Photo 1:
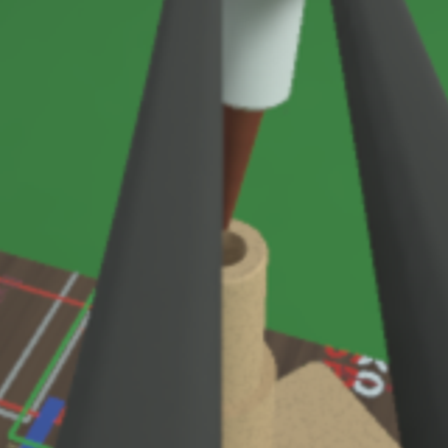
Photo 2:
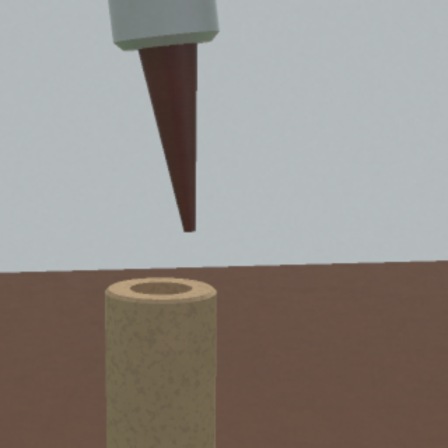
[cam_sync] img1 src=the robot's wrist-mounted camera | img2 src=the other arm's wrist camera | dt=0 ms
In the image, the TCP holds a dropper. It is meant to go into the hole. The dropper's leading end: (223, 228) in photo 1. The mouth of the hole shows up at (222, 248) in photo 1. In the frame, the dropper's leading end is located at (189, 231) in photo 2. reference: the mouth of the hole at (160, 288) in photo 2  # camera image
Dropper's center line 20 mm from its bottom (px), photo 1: (244, 93)
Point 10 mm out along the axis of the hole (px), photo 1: (224, 188)
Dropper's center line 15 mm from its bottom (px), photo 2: (173, 96)
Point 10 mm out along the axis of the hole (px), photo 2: (160, 199)
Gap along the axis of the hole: 0.63 cm
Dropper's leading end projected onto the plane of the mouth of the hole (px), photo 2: (189, 287)
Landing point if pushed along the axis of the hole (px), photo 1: (222, 265)

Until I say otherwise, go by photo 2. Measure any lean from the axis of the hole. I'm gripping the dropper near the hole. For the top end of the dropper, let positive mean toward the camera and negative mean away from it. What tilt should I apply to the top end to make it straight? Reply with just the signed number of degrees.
5

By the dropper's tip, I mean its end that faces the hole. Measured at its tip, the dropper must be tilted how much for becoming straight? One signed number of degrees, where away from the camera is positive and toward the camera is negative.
+5°

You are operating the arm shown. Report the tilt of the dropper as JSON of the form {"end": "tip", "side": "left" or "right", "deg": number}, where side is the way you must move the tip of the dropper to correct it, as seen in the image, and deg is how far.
{"end": "tip", "side": "left", "deg": 7}

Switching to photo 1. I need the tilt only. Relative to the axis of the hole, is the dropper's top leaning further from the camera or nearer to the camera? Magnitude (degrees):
6 deg further

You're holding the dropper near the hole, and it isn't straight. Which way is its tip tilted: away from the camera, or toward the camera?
toward
